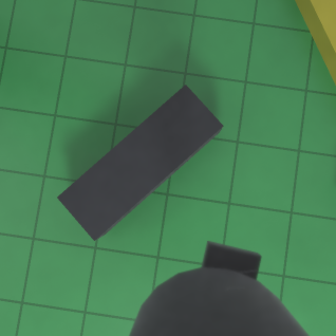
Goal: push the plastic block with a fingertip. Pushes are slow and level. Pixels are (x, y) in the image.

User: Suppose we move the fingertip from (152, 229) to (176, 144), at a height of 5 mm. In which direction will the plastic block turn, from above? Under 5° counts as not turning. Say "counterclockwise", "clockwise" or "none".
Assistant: counterclockwise
